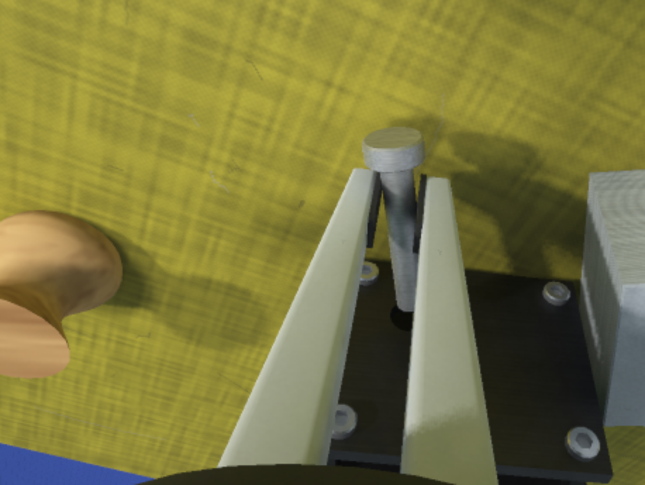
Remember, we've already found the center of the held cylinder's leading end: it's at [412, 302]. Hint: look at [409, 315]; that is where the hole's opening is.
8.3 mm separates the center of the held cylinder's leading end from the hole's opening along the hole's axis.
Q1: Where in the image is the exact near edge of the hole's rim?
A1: [406, 331]
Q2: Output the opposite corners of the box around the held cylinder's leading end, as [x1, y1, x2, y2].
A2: [397, 293, 426, 311]
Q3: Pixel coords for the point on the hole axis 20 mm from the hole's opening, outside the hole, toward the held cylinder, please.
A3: [417, 256]
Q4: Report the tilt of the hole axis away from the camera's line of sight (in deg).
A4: 39.5
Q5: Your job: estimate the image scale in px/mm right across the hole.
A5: 4.2
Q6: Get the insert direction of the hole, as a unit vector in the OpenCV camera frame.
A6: [-0.12, 0.78, 0.62]
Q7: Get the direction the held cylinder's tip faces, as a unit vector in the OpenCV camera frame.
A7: [0.08, 0.89, 0.46]
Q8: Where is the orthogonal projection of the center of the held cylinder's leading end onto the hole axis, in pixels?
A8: [412, 292]
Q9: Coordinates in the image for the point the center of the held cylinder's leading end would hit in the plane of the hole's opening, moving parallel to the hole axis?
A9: [408, 325]
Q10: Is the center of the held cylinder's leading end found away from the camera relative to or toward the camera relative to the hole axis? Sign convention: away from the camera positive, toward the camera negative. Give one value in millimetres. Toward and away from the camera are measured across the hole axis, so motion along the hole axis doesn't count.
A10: -2.9
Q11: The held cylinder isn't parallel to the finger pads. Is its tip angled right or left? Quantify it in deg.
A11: 11.4° right
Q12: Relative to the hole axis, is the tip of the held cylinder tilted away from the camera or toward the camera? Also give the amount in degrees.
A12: 10.5° toward
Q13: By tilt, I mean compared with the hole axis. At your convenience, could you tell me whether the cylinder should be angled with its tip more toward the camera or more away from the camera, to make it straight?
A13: Away
